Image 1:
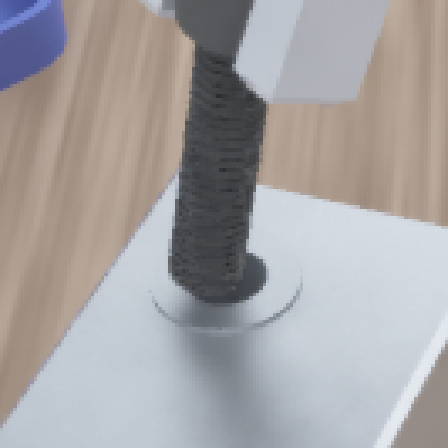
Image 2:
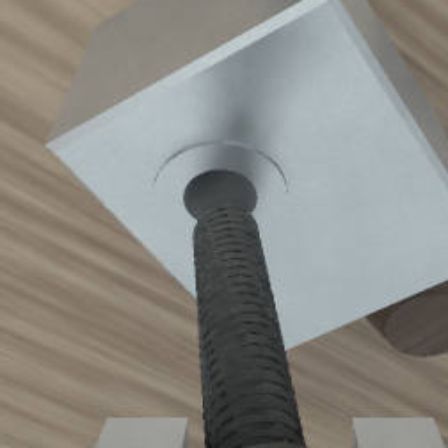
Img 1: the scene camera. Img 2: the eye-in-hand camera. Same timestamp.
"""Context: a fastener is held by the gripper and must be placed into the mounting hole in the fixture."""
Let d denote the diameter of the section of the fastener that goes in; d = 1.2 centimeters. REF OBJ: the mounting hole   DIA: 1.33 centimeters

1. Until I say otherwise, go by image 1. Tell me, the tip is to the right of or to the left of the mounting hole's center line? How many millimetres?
left, 3.2 mm
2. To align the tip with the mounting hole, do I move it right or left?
right
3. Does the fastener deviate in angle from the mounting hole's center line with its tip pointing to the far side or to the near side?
far side
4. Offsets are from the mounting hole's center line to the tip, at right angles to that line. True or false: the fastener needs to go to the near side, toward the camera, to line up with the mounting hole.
False
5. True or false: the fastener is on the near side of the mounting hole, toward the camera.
True
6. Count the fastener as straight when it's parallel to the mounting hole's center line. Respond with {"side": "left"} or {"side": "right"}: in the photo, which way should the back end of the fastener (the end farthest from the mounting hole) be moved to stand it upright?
{"side": "left"}
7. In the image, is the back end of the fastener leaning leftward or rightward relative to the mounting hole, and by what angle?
Rightward, 10.6°
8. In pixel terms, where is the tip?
(205, 272)
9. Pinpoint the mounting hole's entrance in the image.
(226, 276)
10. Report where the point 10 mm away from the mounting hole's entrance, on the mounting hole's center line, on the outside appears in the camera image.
(221, 228)
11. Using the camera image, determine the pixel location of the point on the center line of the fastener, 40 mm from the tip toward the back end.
(233, 67)
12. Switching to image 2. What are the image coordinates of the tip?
(225, 232)
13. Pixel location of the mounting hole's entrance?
(220, 198)
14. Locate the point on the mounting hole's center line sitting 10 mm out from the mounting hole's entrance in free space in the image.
(218, 240)
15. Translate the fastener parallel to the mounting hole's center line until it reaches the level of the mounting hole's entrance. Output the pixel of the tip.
(226, 216)
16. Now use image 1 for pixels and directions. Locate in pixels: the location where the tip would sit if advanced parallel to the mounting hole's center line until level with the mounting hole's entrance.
(207, 290)
